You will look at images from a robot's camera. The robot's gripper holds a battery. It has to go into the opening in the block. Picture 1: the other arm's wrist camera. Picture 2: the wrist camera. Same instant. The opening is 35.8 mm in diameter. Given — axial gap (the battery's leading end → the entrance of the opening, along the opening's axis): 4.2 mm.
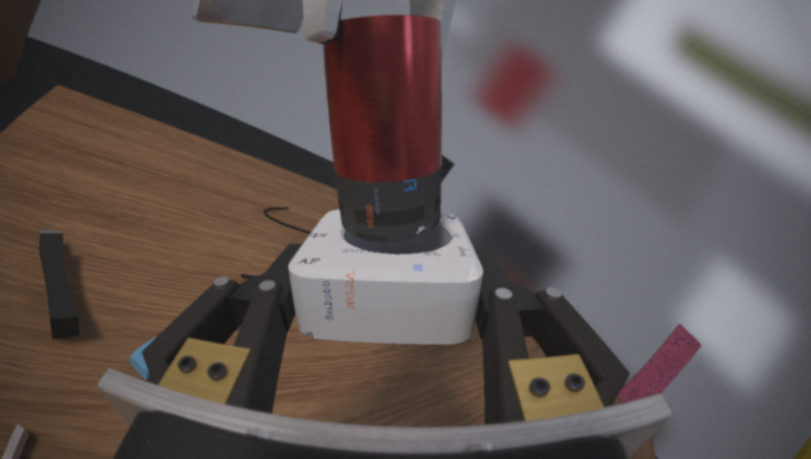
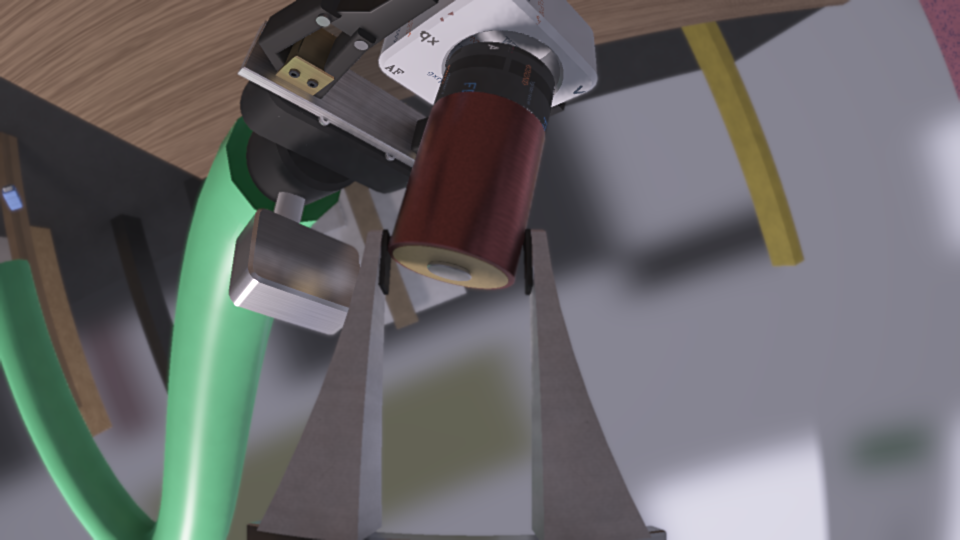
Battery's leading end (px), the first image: (390, 216)
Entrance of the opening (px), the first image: (397, 230)
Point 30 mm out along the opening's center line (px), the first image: (399, 138)
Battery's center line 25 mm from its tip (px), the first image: (386, 142)
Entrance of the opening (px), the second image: (502, 74)
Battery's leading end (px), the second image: (500, 78)
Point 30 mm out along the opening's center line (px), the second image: (496, 153)
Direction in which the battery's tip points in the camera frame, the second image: [0.22, -0.94, 0.27]
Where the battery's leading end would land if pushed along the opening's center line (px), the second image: (501, 68)
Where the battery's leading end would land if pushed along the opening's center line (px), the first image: (390, 228)
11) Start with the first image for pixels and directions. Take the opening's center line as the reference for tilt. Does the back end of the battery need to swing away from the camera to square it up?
Yes
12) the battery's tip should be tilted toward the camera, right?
yes
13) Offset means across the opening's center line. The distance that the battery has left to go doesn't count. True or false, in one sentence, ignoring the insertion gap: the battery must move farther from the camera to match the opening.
False, it must not move farther from the camera.
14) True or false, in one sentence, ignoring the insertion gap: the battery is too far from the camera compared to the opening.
True, it is too far from the camera.
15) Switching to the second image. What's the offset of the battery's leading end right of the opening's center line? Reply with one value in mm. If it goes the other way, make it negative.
-0.4
